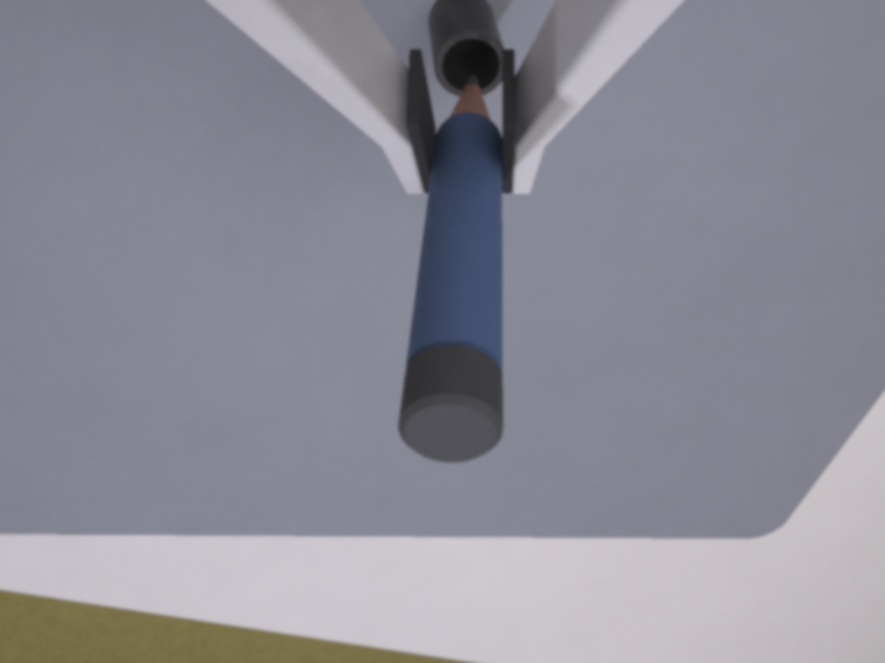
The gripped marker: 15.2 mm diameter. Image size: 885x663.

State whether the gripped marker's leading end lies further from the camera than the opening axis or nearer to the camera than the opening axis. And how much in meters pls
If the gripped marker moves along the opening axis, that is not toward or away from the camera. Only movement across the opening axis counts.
0.0002 m nearer
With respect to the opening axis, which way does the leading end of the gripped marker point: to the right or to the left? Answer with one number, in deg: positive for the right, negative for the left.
7
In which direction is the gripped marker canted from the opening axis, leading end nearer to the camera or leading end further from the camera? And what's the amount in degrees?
2° further
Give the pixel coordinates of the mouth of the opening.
(471, 65)
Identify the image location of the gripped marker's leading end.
(472, 78)
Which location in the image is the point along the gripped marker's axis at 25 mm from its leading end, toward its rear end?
(469, 125)
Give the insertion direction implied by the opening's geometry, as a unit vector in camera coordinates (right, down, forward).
[-0.13, -0.59, 0.79]
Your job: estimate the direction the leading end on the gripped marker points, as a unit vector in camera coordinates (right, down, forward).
[0.00, -0.59, 0.80]
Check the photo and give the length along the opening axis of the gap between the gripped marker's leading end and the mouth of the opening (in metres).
0.0074
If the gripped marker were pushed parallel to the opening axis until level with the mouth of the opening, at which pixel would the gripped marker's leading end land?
(470, 65)
